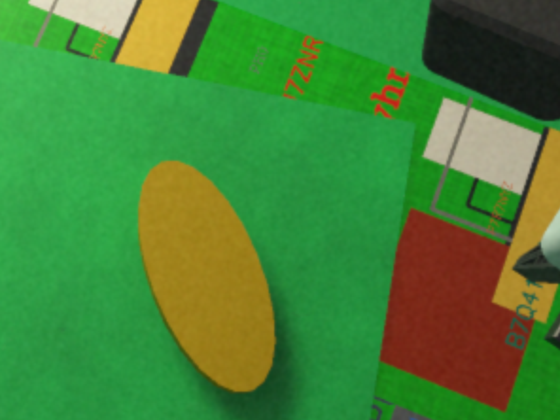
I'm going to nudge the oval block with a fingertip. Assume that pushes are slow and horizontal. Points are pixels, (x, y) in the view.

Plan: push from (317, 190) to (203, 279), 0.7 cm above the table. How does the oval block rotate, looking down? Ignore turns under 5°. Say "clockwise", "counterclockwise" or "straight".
straight
